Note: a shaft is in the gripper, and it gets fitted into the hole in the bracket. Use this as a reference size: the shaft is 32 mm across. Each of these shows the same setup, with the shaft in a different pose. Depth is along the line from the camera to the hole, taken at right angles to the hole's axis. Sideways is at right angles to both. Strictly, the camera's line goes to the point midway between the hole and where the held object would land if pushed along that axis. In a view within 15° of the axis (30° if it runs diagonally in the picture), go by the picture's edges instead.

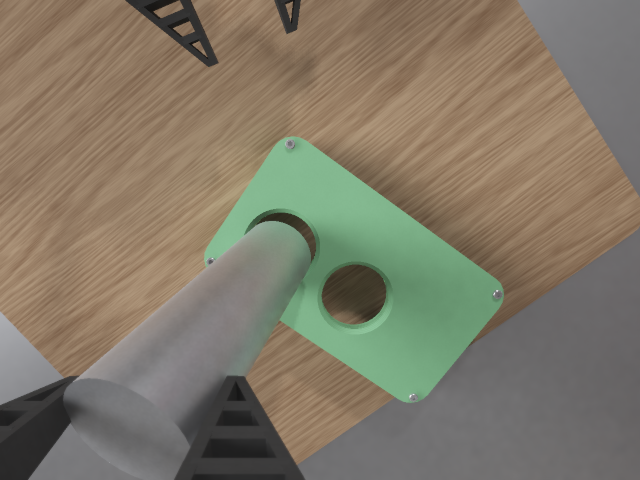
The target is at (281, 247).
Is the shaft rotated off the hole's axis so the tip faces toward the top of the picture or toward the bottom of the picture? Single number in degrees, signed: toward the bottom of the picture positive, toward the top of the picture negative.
-15
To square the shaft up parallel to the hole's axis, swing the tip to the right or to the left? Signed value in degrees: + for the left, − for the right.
14
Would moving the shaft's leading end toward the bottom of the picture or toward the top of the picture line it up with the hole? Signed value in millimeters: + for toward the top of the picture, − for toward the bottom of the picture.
1.9
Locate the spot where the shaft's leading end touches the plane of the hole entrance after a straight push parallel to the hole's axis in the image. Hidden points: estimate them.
(278, 251)
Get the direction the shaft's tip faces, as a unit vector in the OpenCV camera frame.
[0.25, -0.40, 0.88]

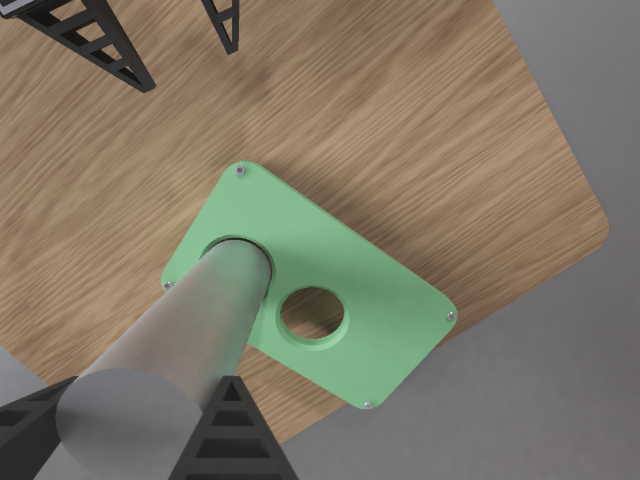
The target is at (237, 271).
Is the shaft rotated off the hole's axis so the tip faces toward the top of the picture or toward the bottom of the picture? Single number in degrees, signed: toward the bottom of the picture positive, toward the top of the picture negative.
0
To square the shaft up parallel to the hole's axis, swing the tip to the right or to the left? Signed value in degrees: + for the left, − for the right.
0
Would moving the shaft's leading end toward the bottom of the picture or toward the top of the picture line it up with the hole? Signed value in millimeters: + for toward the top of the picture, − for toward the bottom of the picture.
0.0
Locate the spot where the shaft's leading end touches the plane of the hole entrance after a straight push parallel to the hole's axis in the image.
(236, 271)
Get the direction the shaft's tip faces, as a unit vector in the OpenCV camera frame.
[0.00, -0.29, 0.96]

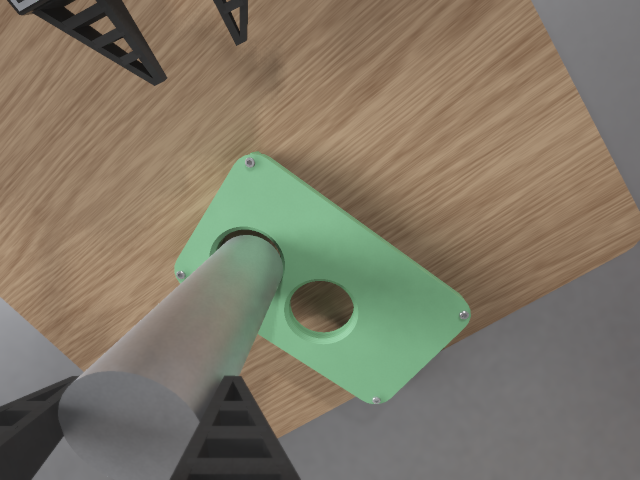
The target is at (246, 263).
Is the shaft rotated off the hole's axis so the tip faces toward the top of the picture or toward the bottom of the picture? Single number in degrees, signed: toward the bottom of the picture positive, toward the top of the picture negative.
0
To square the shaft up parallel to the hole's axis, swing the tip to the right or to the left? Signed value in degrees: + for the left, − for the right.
0
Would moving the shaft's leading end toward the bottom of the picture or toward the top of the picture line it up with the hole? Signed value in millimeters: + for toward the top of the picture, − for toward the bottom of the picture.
0.7
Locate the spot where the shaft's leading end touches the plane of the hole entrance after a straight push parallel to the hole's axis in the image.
(251, 265)
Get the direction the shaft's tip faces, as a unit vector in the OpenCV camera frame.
[0.08, -0.32, 0.95]

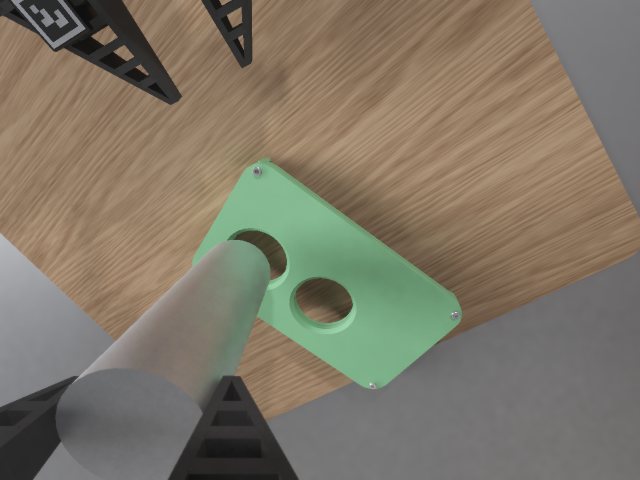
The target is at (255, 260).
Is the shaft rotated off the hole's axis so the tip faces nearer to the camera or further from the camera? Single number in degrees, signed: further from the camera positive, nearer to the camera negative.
10
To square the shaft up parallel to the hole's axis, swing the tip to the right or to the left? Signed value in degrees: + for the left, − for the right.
-3
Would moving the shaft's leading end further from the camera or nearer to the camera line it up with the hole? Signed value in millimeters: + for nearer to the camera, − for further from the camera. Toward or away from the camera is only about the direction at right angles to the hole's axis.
-0.9
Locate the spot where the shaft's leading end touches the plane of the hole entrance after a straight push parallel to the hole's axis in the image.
(250, 255)
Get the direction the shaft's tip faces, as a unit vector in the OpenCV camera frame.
[0.00, -0.29, 0.96]

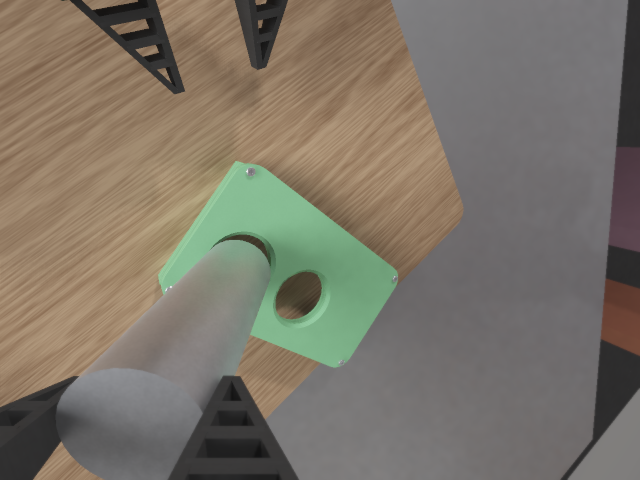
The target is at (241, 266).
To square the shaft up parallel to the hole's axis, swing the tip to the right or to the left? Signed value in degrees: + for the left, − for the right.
29
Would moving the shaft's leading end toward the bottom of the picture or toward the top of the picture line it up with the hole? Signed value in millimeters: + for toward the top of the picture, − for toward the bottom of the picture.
-1.6
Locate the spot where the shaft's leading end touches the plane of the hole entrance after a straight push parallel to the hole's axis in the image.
(232, 265)
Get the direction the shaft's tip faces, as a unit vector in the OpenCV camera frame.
[0.00, -0.29, 0.96]

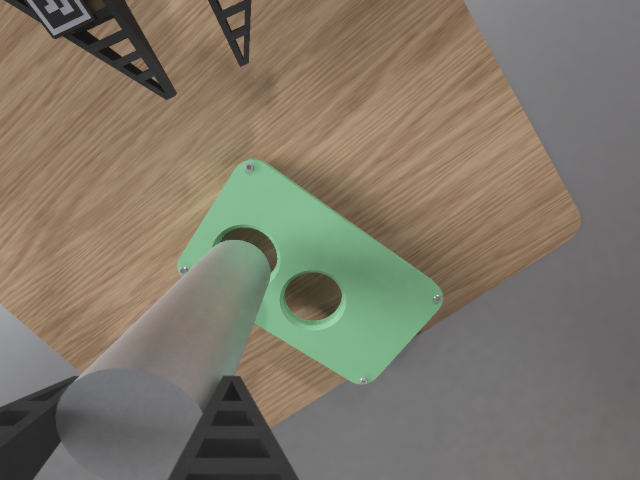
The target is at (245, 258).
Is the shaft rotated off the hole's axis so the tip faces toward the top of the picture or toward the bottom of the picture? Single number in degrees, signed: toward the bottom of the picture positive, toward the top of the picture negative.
0
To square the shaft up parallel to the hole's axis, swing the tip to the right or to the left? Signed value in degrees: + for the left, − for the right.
0
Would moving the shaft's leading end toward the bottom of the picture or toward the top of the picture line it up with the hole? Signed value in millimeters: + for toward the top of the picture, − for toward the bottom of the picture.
0.0
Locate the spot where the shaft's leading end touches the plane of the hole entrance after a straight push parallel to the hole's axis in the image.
(245, 258)
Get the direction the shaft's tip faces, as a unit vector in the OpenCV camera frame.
[0.00, -0.29, 0.96]

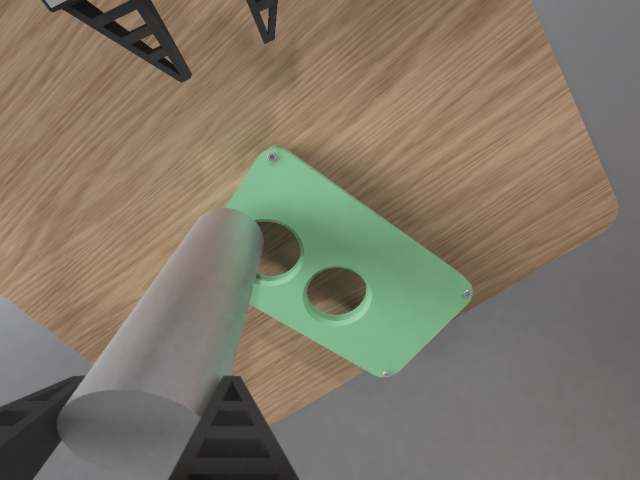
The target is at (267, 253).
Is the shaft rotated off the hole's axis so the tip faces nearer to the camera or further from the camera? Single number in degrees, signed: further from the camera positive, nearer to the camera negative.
-6
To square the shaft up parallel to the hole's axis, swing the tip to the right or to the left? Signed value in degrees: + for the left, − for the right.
-4
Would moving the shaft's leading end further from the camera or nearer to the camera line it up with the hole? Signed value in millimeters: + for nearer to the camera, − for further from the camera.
-2.9
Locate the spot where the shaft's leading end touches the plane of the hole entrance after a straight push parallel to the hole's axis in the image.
(234, 232)
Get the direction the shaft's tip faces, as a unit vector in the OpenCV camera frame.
[-0.03, -0.48, 0.88]

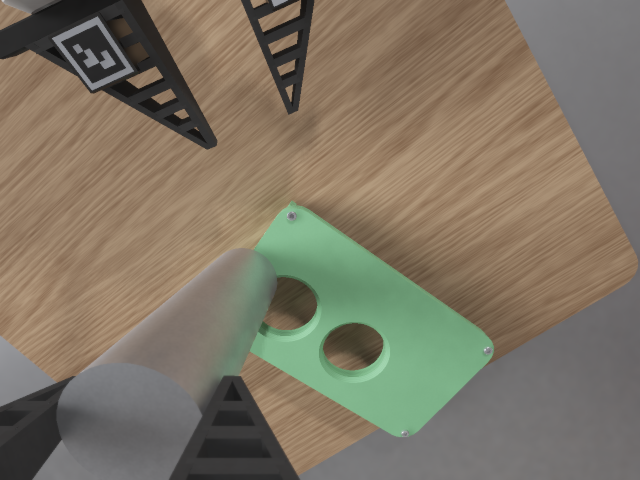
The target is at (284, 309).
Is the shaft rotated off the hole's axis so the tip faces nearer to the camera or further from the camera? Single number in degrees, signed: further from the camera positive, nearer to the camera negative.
2
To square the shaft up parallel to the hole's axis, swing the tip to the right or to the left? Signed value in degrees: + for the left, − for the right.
3
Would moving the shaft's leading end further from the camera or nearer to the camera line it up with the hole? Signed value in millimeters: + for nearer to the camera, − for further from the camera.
-8.4
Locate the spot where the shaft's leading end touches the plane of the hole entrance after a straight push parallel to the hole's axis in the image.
(244, 279)
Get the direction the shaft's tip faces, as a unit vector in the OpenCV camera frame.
[0.04, -0.23, 0.97]
